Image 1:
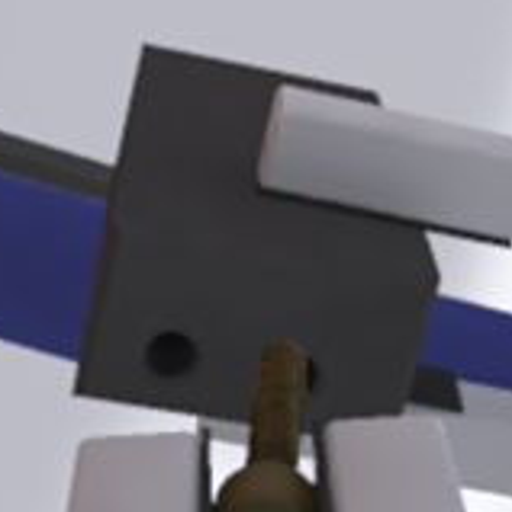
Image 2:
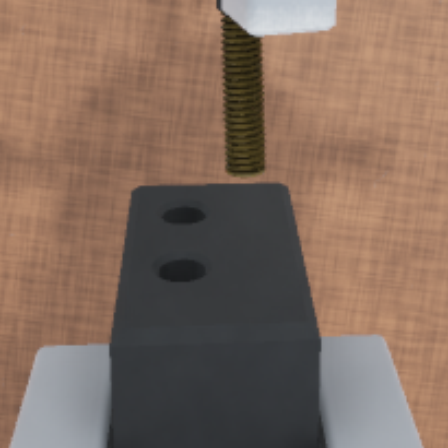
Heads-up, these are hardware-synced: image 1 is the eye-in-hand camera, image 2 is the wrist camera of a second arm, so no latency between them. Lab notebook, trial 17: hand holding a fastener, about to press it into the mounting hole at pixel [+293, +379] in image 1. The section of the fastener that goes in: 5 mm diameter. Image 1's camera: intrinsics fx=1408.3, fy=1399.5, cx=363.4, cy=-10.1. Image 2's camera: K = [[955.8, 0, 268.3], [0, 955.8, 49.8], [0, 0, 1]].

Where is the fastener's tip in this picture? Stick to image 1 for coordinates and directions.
[282, 360]
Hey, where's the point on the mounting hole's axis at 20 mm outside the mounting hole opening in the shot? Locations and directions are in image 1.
[303, 483]
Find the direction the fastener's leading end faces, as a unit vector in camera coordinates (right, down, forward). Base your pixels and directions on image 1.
[-0.01, -0.25, 0.97]
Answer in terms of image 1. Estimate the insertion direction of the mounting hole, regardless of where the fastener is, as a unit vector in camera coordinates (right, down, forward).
[-0.10, -0.25, 0.96]
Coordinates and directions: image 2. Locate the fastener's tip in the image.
[245, 171]
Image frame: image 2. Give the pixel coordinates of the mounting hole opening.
[182, 266]
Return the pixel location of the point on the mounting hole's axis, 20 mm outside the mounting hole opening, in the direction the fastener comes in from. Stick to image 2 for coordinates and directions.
[179, 108]
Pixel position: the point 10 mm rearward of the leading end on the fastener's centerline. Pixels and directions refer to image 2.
[243, 90]
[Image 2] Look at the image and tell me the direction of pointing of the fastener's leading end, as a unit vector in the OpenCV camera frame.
[0.02, 0.98, 0.21]
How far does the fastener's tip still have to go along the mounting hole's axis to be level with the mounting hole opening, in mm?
10.5 mm
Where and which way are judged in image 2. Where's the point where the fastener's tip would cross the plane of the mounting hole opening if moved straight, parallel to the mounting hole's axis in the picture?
[245, 249]
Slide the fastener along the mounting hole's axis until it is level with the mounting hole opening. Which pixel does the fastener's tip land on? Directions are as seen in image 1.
[277, 313]
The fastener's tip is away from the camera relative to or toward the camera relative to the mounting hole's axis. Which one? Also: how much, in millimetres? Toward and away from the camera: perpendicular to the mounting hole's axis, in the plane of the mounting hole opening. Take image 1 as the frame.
toward, 8.4 mm
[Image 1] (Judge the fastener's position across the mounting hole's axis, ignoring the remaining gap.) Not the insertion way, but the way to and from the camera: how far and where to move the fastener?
8.4 mm farther from the camera
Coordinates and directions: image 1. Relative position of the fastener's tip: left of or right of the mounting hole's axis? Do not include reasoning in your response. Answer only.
left
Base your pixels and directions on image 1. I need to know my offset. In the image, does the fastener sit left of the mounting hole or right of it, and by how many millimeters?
Left of it, 1.0 mm
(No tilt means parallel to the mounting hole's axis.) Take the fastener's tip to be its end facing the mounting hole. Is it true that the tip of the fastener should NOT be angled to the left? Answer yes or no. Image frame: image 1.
no
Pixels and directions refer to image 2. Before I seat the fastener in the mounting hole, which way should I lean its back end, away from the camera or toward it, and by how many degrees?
Toward the camera, by 5 degrees.
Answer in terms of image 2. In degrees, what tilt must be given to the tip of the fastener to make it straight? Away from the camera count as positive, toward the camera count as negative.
+5°
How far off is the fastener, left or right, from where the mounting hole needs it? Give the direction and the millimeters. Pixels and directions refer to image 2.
7.6 mm right
